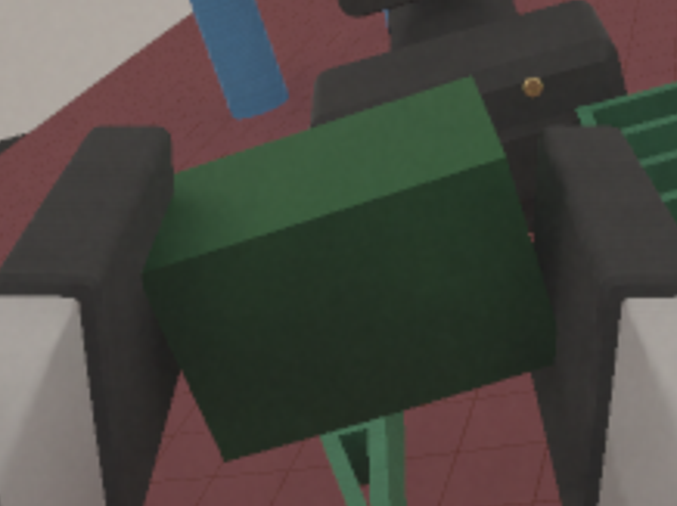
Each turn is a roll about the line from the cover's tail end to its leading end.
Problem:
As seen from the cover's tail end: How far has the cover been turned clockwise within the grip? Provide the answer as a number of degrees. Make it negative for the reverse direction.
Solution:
-18
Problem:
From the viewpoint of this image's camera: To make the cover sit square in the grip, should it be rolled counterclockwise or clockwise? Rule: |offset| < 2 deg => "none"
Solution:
Clockwise
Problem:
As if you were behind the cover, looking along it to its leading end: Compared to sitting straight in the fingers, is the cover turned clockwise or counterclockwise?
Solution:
Counterclockwise
